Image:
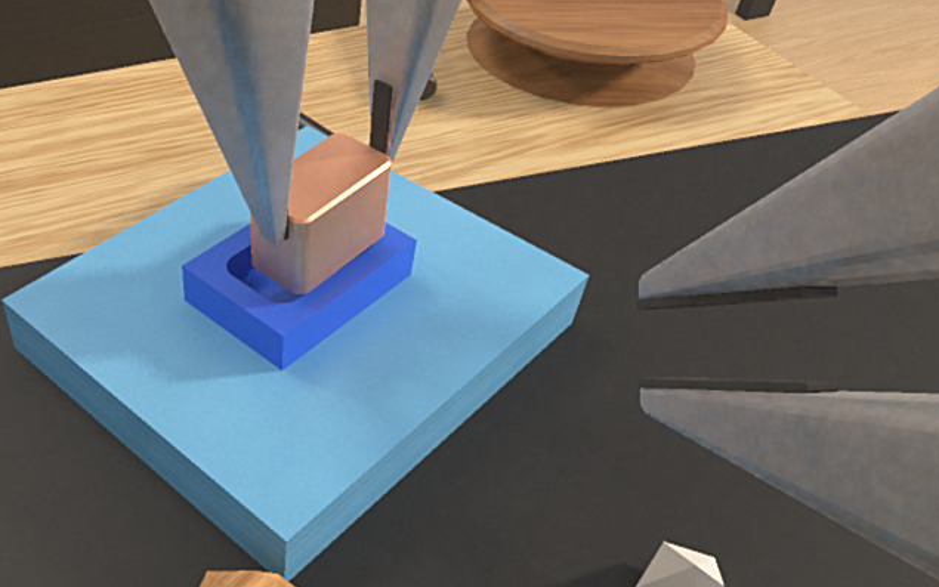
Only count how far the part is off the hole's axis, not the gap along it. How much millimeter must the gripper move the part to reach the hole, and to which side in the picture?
4.8 mm to the left
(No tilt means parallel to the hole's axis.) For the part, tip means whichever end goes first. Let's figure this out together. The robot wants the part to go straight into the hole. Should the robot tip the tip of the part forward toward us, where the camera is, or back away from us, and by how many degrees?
Forward toward us, 2 degrees.
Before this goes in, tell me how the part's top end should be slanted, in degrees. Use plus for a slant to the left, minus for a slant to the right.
-2°
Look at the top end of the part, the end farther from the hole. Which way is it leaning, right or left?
Left
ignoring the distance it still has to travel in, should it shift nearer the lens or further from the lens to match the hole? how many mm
further from the lens, 1.5 mm
